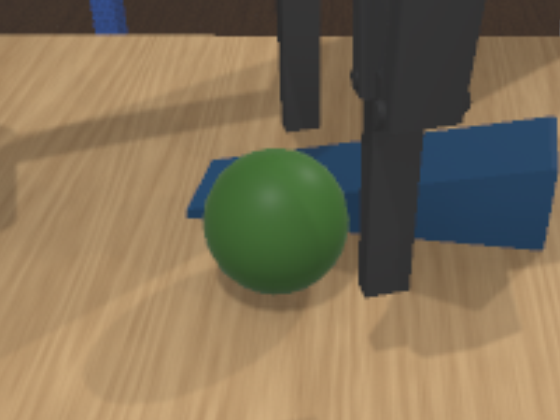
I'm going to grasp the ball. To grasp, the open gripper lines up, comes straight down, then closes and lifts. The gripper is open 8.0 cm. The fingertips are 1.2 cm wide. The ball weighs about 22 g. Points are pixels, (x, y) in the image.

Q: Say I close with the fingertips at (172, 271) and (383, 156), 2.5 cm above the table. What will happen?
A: It's held firmly, and lifts cleanly.
